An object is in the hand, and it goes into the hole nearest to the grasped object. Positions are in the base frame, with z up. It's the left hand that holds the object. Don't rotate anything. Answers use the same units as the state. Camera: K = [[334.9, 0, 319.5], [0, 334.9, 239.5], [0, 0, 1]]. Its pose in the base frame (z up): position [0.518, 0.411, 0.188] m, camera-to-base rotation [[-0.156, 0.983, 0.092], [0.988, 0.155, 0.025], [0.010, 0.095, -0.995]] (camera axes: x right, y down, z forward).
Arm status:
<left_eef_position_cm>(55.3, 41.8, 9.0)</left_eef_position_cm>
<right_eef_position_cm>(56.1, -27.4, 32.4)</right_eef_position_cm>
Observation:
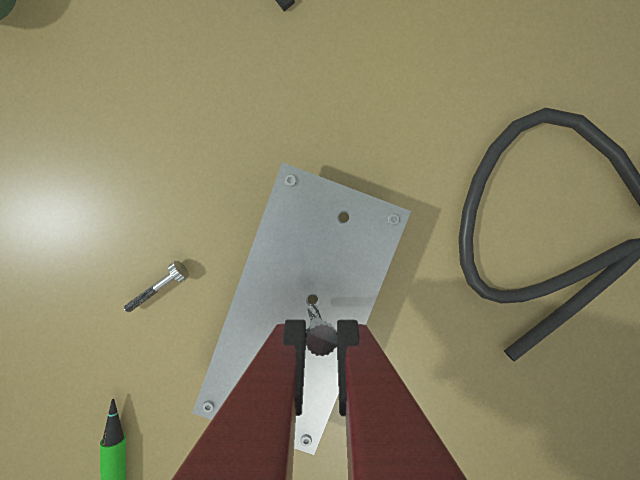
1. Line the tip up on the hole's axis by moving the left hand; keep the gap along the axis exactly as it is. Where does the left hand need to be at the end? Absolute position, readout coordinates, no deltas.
(55.2, 41.8, 9.0)

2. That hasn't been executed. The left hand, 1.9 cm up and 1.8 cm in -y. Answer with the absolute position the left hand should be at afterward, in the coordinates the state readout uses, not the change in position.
(55.3, 40.0, 10.9)
